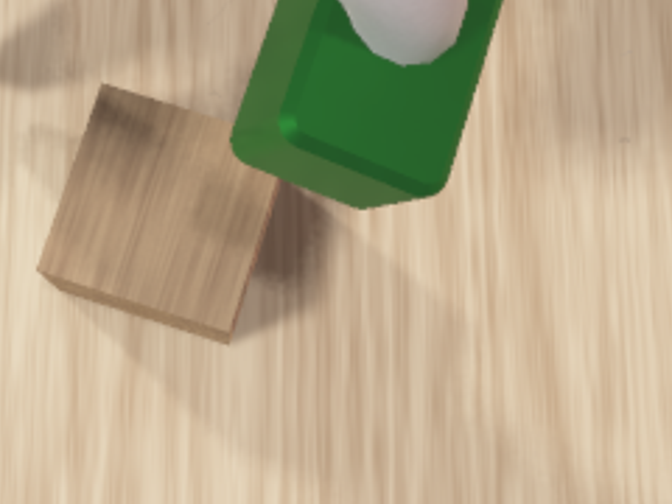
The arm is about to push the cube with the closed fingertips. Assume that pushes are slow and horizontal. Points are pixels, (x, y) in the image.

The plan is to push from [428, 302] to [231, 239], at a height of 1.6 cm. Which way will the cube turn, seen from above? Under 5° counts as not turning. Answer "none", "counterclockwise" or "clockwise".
none

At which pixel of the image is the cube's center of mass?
[168, 219]

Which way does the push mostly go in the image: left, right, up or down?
left
